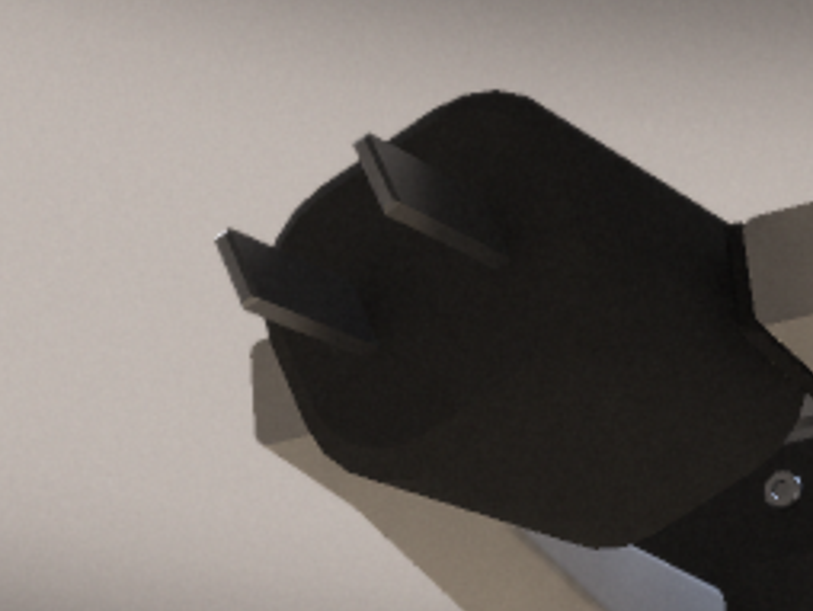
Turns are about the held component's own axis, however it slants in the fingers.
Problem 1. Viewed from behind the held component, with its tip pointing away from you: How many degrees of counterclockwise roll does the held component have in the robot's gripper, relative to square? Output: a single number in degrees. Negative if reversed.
-18
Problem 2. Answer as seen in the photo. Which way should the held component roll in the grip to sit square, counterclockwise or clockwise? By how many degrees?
Clockwise, 18°
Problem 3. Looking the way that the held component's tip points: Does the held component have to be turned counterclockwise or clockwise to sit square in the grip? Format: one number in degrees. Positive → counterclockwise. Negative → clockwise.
+18
